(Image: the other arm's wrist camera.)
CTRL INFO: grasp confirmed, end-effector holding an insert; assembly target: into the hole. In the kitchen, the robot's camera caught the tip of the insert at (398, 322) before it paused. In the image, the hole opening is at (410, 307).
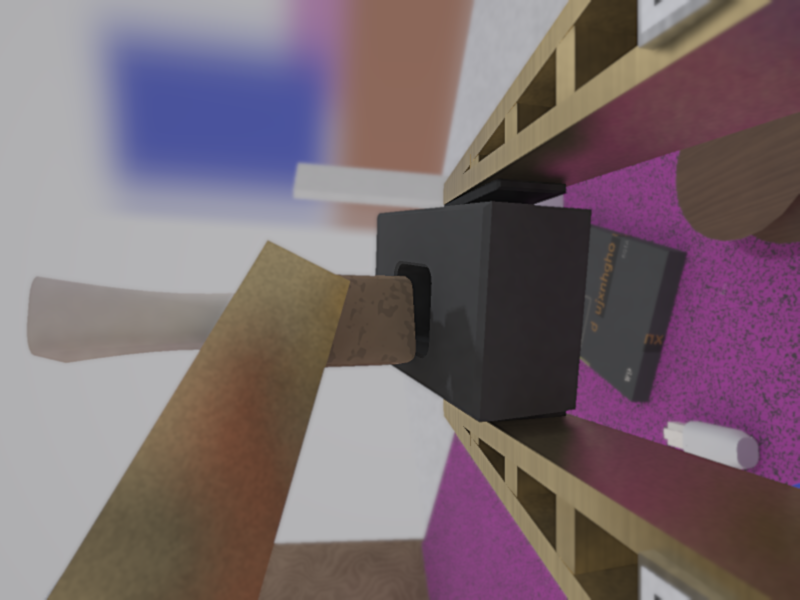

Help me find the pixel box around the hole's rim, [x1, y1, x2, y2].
[392, 262, 431, 358]
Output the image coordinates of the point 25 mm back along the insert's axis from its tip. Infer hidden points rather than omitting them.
(264, 323)
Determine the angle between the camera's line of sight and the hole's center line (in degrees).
65.4°
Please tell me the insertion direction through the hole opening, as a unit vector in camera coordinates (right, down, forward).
[0.92, -0.02, 0.40]
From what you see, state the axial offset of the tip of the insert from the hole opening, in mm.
2.9 mm
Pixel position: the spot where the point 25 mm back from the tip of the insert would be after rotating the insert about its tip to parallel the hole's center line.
(264, 327)
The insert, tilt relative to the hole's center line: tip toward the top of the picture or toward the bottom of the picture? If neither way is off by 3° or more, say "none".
none
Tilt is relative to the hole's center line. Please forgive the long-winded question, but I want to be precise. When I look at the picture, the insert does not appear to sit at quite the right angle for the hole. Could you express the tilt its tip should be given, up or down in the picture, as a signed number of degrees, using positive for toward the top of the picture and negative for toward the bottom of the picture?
+1.8°
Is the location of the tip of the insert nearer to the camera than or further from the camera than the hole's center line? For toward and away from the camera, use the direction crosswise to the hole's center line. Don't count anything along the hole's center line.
nearer
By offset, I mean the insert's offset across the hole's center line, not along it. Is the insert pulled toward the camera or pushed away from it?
pulled
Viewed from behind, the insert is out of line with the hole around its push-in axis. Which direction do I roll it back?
Clockwise
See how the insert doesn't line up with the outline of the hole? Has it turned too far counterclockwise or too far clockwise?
counterclockwise
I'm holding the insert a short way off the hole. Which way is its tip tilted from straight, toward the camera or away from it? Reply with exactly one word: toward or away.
toward
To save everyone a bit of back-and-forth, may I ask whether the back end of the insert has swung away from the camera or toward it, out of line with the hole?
Away
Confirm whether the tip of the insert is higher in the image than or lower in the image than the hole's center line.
lower
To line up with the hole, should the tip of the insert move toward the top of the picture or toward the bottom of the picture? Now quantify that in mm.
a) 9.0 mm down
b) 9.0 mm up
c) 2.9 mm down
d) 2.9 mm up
d
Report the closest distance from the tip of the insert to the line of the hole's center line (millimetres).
3.1 mm
